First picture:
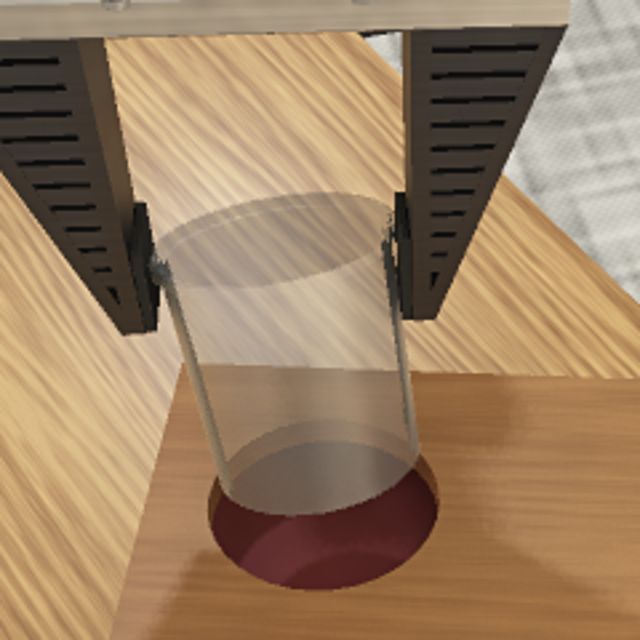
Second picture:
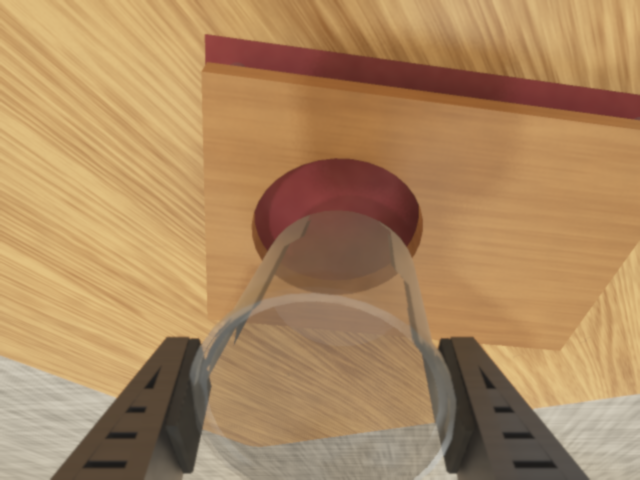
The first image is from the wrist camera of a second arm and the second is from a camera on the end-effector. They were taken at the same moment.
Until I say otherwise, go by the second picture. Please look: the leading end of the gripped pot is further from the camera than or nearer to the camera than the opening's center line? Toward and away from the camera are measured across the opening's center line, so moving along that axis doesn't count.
Further

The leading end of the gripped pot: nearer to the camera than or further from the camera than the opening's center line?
Further

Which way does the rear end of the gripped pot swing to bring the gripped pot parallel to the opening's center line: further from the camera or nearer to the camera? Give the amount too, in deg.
Further, 16 deg

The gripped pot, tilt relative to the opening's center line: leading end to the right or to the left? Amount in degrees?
Right, 5 deg

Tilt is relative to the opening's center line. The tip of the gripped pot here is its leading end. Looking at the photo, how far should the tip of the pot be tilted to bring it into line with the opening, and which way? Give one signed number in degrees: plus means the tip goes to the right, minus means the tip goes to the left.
-5°
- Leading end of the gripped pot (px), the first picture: x=320, y=459
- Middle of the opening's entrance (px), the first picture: x=324, y=500
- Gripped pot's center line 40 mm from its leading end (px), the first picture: x=279, y=267
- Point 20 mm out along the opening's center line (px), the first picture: x=317, y=430
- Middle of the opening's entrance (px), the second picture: x=337, y=234
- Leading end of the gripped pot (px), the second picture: x=338, y=282
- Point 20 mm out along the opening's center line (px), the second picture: x=339, y=284
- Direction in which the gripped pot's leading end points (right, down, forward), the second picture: [0.11, -0.38, 0.92]
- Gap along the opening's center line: 15.7 mm
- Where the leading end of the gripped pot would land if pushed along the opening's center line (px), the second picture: x=336, y=244
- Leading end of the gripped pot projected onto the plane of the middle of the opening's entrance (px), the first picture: x=325, y=513
